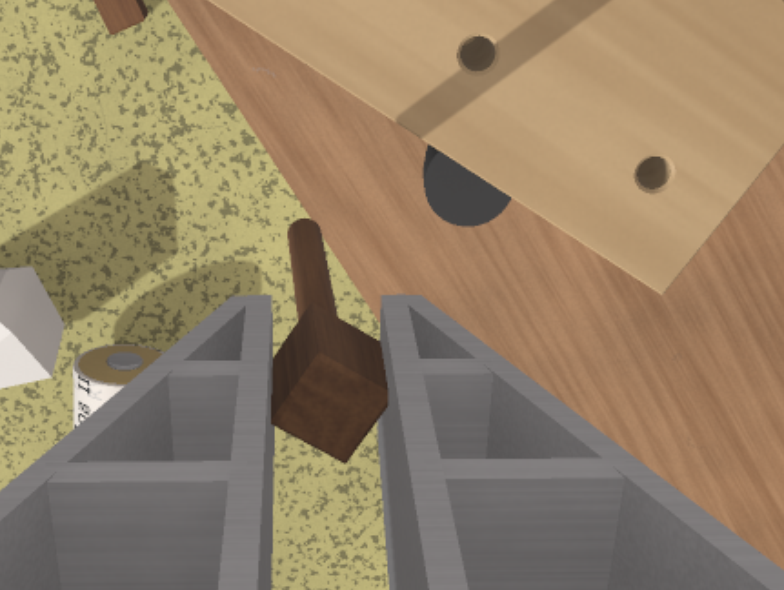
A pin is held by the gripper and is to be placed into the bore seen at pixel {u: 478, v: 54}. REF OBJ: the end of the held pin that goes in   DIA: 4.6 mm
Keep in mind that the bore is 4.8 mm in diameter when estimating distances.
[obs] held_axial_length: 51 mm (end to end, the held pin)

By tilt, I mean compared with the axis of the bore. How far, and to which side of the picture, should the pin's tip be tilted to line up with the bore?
3° to the right

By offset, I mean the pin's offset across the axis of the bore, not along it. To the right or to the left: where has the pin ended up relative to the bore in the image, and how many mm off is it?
To the left, 23.5 mm

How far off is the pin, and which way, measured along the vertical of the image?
21.6 mm toward the bottom

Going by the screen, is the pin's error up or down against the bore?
The error is down on the screen.
